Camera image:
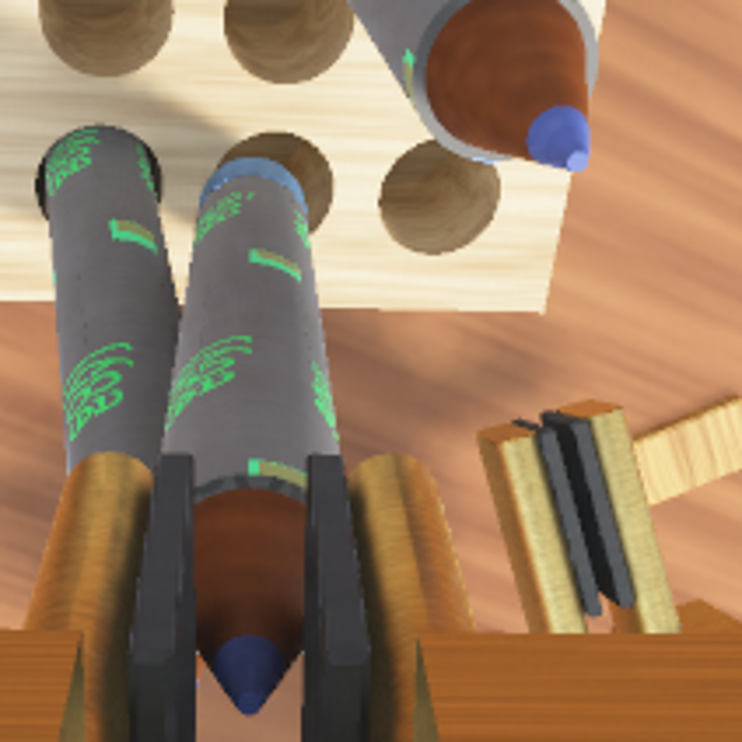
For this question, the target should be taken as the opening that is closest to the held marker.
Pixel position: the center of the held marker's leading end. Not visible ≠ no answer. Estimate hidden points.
(251, 209)
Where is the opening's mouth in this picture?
(272, 192)
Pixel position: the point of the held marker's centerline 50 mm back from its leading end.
(251, 299)
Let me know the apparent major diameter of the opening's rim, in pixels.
127 px
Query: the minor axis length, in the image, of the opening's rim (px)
117 px
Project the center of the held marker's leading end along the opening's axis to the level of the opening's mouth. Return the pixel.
(247, 195)
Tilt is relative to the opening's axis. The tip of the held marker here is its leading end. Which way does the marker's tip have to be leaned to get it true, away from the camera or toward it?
Toward
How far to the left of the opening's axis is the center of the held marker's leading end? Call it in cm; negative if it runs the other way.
+0.4
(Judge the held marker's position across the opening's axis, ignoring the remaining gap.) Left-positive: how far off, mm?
4 mm
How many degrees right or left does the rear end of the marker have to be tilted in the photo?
4° right.
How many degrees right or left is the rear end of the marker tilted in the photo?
4° left.
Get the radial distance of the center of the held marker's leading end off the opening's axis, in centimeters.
0.4 cm
